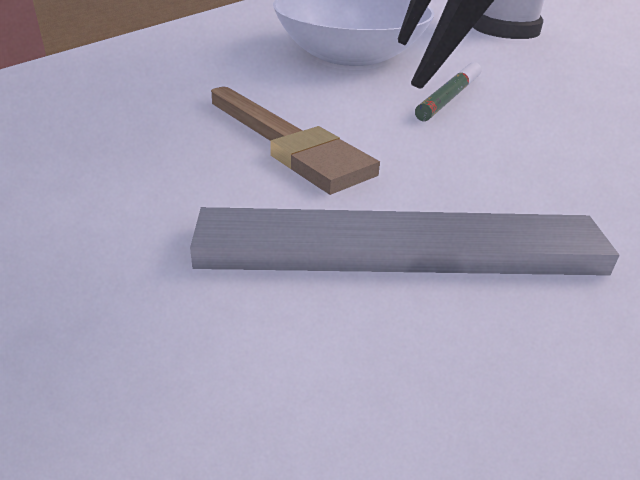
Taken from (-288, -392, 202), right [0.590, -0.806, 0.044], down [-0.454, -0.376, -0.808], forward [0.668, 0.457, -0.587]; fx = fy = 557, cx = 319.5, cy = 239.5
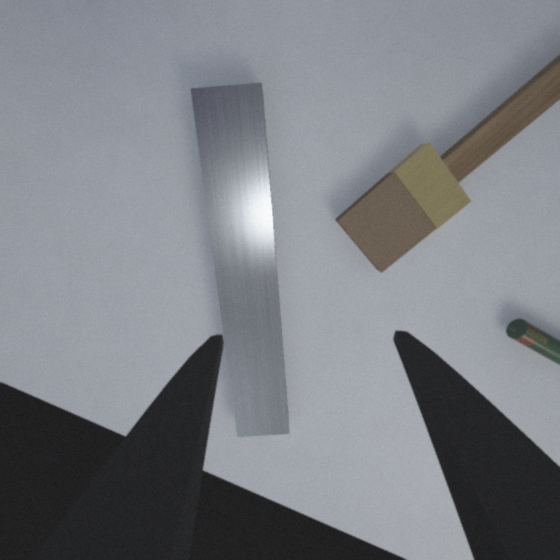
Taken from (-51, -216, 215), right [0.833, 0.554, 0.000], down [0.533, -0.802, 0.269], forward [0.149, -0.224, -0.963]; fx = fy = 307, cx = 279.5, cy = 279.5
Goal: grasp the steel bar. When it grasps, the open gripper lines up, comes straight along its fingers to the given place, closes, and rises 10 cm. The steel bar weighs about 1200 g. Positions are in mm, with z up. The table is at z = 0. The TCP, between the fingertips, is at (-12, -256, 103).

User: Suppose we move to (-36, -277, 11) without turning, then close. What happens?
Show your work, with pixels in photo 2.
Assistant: Open fingertips: (201, 283) and (299, 281)
Their height above the table: 11 mm
Way in: clear.
The fingers overlap it by 5 mm from their tips.
Width at the pads: 41 mm
Once gripped, the pads press on it head-on.
Weight: about 1200 g
Center of mass: (248, 284)
The pads can hold that.
Answer: It's held firmly, and lifts cleanly.
